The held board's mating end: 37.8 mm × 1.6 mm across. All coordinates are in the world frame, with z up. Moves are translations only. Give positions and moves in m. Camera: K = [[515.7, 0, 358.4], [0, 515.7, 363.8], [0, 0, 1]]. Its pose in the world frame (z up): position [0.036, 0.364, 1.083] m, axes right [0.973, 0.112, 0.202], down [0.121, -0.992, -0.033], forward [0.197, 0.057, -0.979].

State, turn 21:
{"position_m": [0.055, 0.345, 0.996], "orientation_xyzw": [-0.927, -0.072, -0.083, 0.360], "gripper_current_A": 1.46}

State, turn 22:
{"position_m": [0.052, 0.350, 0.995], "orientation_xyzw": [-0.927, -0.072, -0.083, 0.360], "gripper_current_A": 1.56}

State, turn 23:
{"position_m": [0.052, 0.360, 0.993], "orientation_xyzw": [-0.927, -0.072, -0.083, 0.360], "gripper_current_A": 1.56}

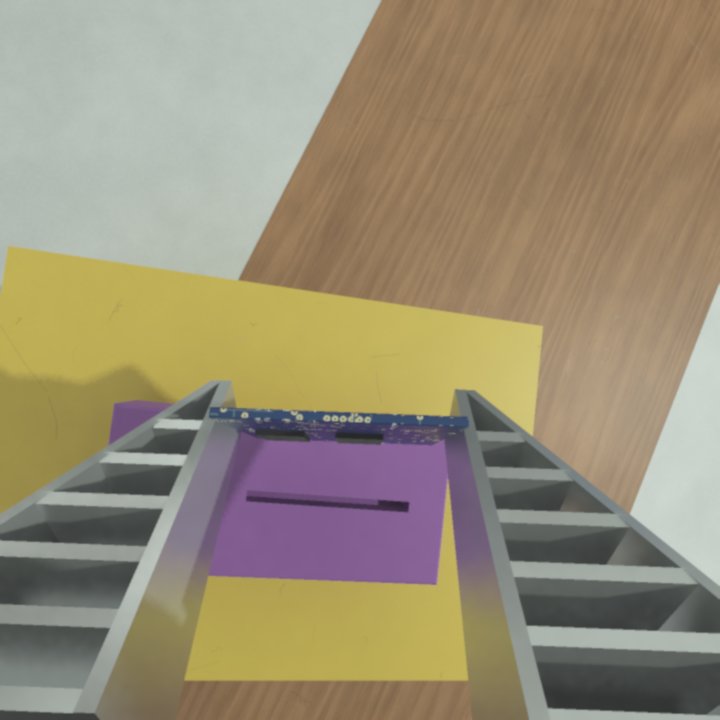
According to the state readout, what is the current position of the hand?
[0.052, 0.360, 0.993]
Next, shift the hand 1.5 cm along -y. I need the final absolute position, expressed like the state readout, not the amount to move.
[0.052, 0.345, 0.993]
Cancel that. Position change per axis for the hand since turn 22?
[0.000, 0.010, -0.002]
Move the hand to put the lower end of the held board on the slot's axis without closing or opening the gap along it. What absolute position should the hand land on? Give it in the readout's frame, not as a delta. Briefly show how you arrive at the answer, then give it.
Now at [0.052, 0.360, 0.993]
Move by [0.000, -0.016, 0.000]
x: 0.052 + 0.000 = 0.052
y: 0.360 - 0.016 = 0.344
z: 0.993 + 0.000 = 0.993
=> [0.052, 0.344, 0.993]
